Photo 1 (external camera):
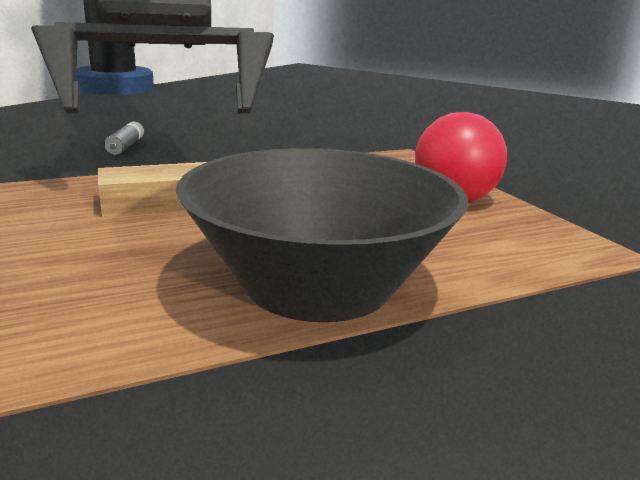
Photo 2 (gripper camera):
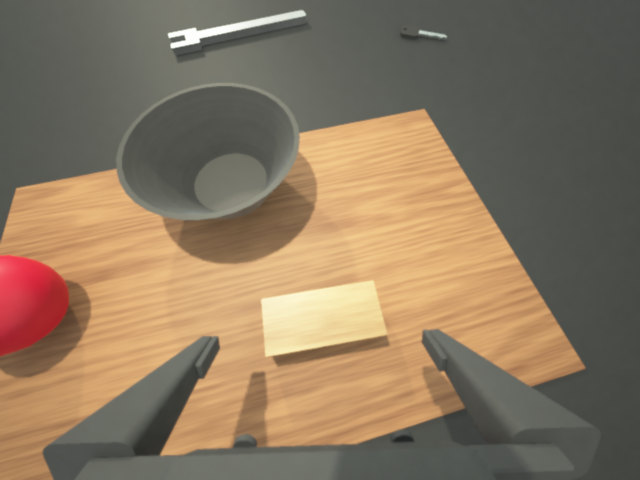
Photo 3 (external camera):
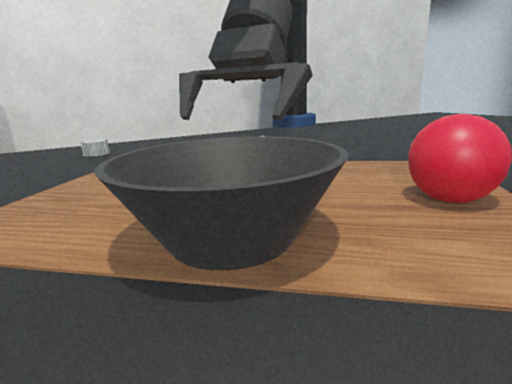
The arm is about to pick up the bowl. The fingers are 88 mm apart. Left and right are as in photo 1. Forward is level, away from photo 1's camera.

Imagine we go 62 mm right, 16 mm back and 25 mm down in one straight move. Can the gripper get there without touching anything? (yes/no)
yes
